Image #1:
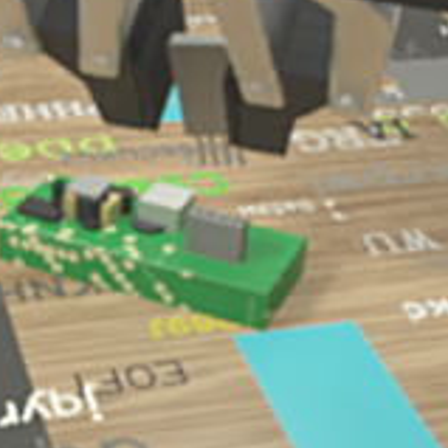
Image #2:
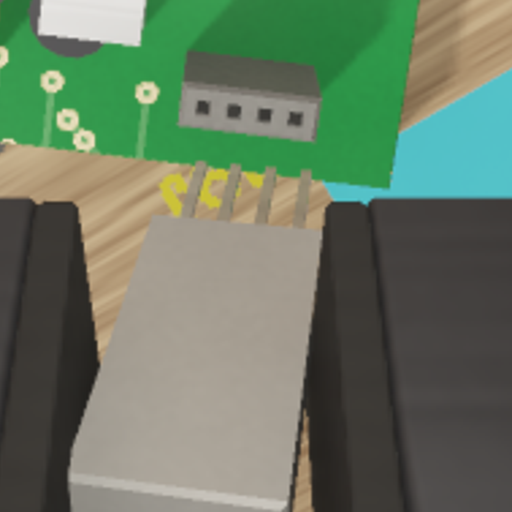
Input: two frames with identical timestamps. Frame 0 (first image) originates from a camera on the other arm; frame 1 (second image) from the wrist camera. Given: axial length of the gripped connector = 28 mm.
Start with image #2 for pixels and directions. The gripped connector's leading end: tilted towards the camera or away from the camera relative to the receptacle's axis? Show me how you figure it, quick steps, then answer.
If it were straight, the gripped connector would be seen about 24° from end-on
It's seen about 37° from end-on
Its rear end leans 37 - 24 = 13° away from the camera, so its leading end points towards the camera
Final answer: towards
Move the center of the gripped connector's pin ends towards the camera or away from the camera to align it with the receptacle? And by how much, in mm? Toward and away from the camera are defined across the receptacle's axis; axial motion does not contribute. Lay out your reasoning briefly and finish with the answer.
Image #2: leading end at (253, 170), receptacle at (249, 113)
Image #1: leading end at (222, 164), receptacle at (218, 215)
Let g be the gap along the axis, d the offset away from image #2's camera, and s the offset to the right in image #2
s ≈ 0.0 mm
In image #2 it looks 4.0 mm out along the axis: 0.36 g + 0.93 d = 4.0
In image #1 it looks 9.6 mm out along the axis: 0.87 g - 0.48 d - 0.07 s = 9.6
Solving: g = 11.0 mm, d = 0.0 mm
Final answer: 0.0 mm
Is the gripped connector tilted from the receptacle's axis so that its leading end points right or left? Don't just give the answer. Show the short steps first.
Leading end at (253, 170)
20 mm back along its center line: (204, 387)
If it were straight, that would be at (263, 321)
The difference has a component of 63.6 px left
At about 18.13 px/mm, that's 63.6 / 18.13 = 3.5 mm
Its rear end leans asin(3.5 / 20) = 10° that way, so its leading end points right
Final answer: right
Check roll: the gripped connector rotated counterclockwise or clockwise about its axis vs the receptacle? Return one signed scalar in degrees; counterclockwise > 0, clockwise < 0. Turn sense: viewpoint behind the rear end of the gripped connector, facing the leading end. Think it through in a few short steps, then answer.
Across its leading end, its midline runs from (196, 165) to (311, 175)
Matched to the receptacle, that would run from (196, 159) to (311, 181)
So it's rolled about 7° counterclockwise
Final answer: +7
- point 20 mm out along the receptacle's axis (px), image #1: (225, 122)
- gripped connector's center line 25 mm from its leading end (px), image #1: (202, 54)
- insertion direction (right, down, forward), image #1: [-0.10, 0.87, 0.48]
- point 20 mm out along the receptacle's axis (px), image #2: (256, 226)
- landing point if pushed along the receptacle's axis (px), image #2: (250, 114)
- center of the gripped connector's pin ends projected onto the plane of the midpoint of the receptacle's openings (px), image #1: (218, 215)
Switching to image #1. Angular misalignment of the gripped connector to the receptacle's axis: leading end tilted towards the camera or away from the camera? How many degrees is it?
away, 11 deg
